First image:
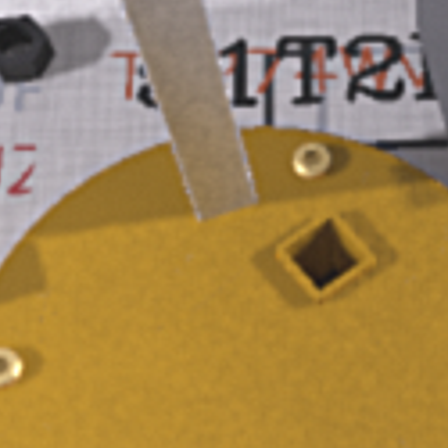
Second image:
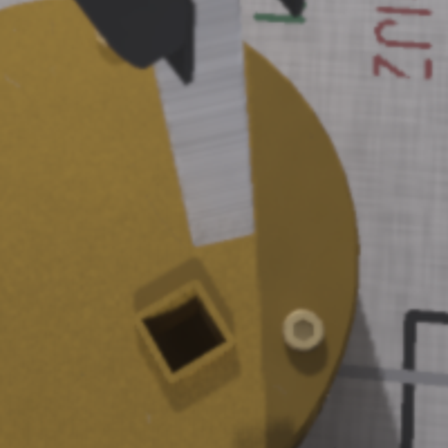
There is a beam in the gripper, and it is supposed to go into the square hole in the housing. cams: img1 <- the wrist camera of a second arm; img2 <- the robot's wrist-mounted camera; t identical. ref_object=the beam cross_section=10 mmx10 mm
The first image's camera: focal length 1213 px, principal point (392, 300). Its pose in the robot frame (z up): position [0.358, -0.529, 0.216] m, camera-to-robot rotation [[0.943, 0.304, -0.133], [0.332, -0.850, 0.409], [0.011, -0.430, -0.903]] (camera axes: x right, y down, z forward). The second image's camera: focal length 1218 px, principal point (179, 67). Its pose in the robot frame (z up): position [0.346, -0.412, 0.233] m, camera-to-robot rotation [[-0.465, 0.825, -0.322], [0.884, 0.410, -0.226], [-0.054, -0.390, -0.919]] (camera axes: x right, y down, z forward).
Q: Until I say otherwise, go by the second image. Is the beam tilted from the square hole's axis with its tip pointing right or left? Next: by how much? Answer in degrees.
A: Right, 1°

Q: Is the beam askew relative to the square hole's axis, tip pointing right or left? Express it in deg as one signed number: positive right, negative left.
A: 1

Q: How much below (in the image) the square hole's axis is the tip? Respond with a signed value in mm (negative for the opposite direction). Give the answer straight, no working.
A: -16.0

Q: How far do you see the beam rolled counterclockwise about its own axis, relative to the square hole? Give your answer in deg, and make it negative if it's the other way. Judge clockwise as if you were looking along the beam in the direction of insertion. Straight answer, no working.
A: -18

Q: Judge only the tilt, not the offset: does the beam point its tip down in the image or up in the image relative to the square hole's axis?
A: Down

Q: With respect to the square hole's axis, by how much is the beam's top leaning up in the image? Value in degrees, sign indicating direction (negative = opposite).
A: 2

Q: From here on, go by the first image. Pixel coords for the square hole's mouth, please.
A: (325, 253)

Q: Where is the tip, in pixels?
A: (219, 187)

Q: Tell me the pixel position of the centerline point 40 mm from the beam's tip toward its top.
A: (173, 39)

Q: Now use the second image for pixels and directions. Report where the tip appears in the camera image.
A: (217, 210)

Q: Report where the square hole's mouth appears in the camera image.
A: (183, 330)

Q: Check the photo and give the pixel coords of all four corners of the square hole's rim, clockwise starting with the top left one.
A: (140, 319), (194, 287), (227, 341), (172, 374)

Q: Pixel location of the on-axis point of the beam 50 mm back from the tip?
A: (198, 81)

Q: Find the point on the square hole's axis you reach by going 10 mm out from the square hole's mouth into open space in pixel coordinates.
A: (180, 318)

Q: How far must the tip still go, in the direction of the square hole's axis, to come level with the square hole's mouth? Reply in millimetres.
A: 15.8 mm

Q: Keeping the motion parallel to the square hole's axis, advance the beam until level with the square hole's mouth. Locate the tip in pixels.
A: (219, 236)

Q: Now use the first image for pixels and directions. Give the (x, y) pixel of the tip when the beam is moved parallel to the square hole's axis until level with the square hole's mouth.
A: (230, 233)
